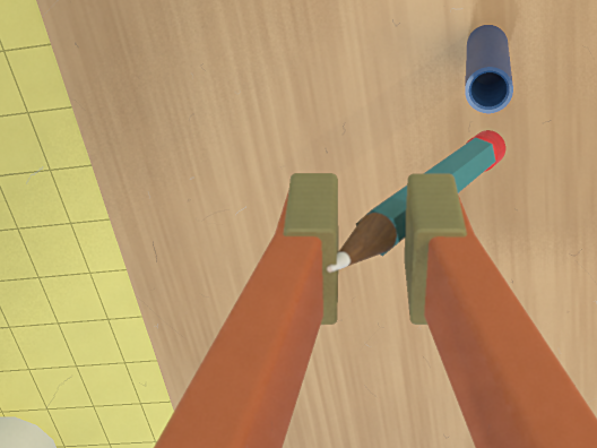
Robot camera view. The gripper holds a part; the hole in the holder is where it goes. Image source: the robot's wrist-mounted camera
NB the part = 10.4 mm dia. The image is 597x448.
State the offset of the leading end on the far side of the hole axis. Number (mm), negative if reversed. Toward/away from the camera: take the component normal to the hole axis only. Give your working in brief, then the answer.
Leading end at (489, 146), hole at (489, 90)
Gap along the axis ≈ 34.6 mm
Pushed straight in, it lands at (488, 107)
Its miss has a component of 16.5 px to the far side
Scale that way ≈ 2.91 px/mm
Offset = 16.5 / 2.91 = 5.7 mm
Answer: 5.7
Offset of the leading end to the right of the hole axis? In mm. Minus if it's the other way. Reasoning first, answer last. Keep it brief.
Leading end at (489, 146), hole at (489, 90)
Gap along the axis ≈ 34.6 mm
Pushed straight in, it lands at (488, 107)
Its miss has a component of 1.4 px left
Scale that way ≈ 3.05 px/mm
Offset = 1.4 / 3.05 = 0.5 mm
Answer: -0.5
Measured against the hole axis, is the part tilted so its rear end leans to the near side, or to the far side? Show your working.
Leading end at (489, 146)
50 mm back along its center line: (431, 191)
If it were straight, that would be at (492, 225)
The difference has a component of 31.0 px to the near side
At about 3.65 px/mm, that's 31.0 / 3.65 = 8.5 mm
Its rear end leans asin(8.5 / 50) = 10° that way, so its leading end points to the far side
Answer: Near side
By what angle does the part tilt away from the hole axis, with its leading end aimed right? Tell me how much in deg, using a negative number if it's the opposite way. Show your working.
Leading end at (489, 146)
50 mm back along its center line: (431, 191)
If it were straight, that would be at (492, 225)
The difference has a component of 59.7 px left
At about 4.09 px/mm, that's 59.7 / 4.09 = 14.6 mm
Its rear end leans asin(14.6 / 50) = 17° that way, so its leading end points right
Answer: 17
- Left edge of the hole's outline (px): (471, 91)
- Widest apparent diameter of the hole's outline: 36 px
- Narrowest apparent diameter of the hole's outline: 34 px
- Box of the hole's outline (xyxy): [471, 73, 507, 107]
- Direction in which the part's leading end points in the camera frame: [0.40, -0.35, 0.85]
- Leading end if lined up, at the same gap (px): (490, 128)
